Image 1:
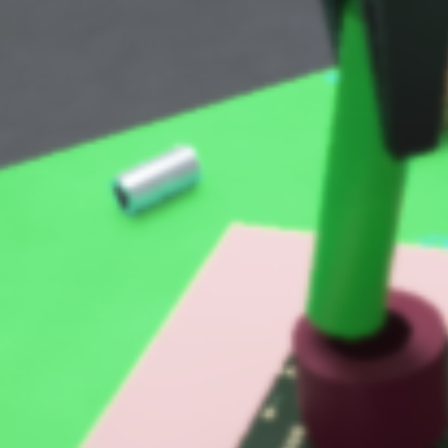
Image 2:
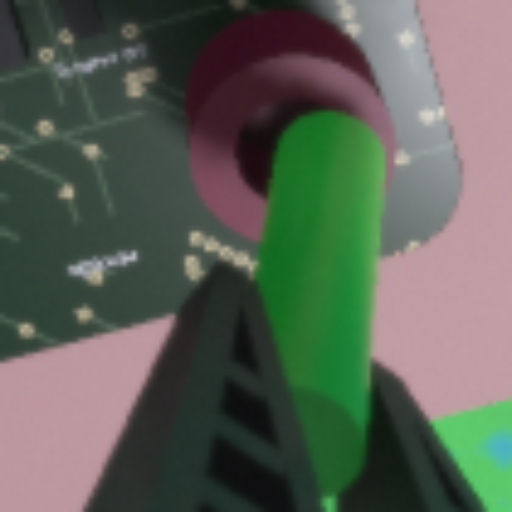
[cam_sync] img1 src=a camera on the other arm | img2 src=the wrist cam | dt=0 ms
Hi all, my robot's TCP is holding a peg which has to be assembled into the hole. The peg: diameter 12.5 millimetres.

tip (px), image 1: (344, 311)
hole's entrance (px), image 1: (368, 333)
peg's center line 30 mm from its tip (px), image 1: (370, 145)
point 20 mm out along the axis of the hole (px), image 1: (360, 225)
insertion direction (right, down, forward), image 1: [0.06, 0.81, 0.58]
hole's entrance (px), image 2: (293, 152)
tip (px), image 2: (330, 159)
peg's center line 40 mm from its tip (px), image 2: (303, 368)
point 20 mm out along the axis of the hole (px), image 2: (309, 227)
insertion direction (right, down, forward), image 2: [0.00, -0.25, 0.97]
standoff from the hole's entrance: 0.30 cm
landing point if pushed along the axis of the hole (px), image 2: (327, 149)
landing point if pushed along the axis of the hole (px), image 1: (346, 326)
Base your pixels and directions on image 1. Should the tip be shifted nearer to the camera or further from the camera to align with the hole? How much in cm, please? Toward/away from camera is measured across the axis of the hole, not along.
nearer, 0.22 cm
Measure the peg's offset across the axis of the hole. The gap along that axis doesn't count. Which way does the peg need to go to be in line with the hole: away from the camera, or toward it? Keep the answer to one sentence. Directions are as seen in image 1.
It needs to go toward the camera.
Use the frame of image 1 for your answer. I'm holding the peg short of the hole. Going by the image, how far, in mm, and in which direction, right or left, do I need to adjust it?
3.5 mm, right
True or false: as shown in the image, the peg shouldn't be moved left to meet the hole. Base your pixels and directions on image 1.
True
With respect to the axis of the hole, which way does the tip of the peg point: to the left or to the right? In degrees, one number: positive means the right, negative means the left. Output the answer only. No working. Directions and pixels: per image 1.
-11
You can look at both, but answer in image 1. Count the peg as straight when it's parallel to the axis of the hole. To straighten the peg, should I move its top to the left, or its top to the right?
Top to the left
